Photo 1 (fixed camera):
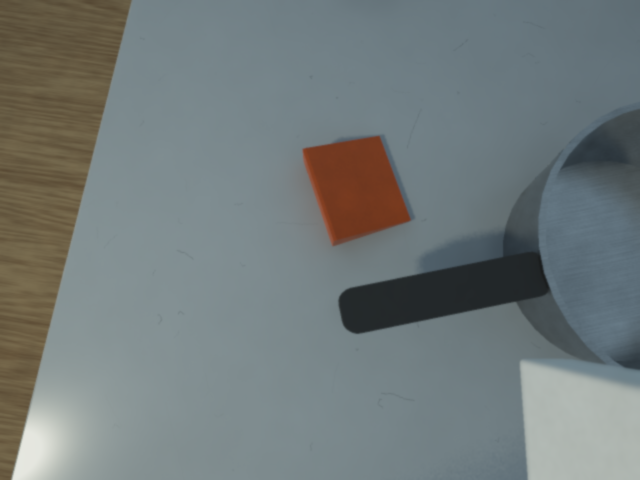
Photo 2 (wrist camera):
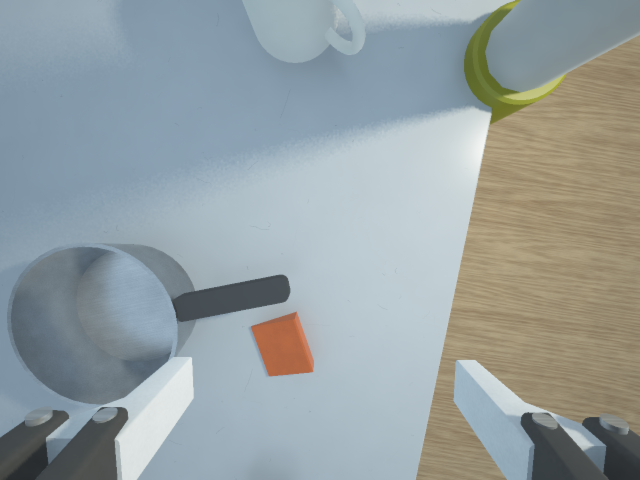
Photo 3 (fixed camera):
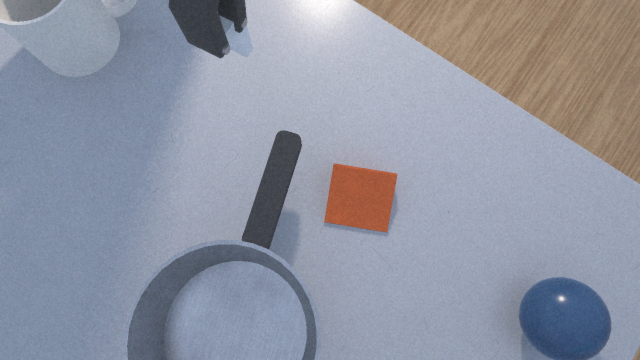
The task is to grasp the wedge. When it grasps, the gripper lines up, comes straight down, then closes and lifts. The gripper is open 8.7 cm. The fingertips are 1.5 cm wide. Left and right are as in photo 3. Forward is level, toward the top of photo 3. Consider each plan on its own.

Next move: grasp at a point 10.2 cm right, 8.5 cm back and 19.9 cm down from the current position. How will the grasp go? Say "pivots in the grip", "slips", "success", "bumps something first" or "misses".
misses

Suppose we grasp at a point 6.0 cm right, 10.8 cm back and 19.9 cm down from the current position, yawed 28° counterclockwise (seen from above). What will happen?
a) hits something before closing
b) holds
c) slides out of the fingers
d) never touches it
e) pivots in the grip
a
